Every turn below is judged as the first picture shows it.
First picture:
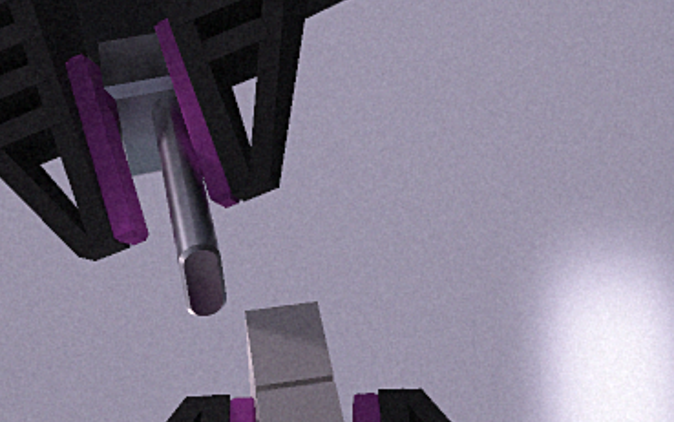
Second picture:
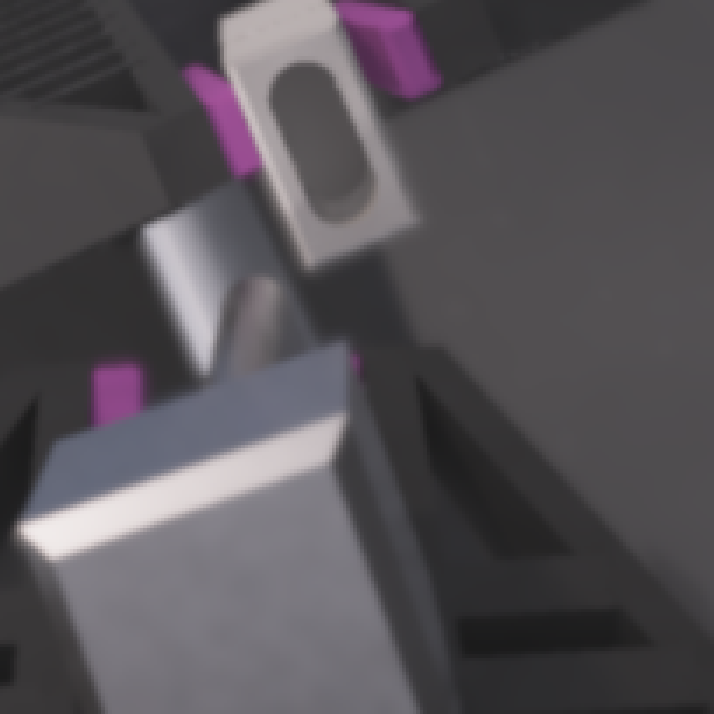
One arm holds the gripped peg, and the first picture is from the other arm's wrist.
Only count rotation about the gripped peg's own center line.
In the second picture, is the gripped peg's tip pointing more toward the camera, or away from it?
Away
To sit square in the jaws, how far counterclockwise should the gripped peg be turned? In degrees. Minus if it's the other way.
17
